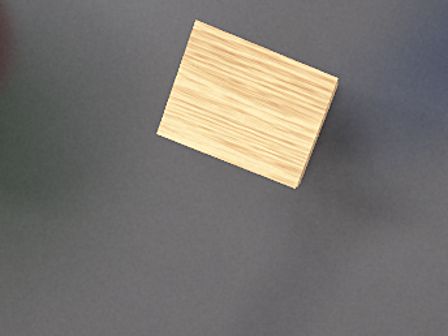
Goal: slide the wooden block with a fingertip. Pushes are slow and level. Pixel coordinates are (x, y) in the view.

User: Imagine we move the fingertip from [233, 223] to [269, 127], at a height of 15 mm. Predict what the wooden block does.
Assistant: It slides, and turns counterclockwise by about 25° (seen from above).
